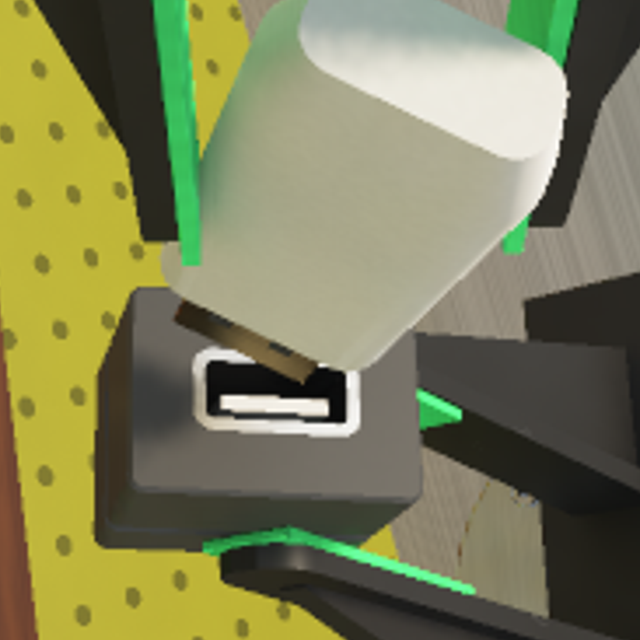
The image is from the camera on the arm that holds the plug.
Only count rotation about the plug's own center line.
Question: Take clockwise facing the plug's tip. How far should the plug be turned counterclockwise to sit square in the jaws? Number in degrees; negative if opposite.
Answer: -25

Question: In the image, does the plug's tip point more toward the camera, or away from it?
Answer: away

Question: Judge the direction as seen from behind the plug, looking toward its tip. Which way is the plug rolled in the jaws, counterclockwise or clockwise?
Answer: clockwise

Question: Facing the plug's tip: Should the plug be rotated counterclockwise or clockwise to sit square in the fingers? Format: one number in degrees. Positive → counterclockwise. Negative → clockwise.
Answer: -25

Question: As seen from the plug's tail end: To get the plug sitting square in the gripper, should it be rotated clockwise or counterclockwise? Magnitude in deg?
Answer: 25 degrees counterclockwise
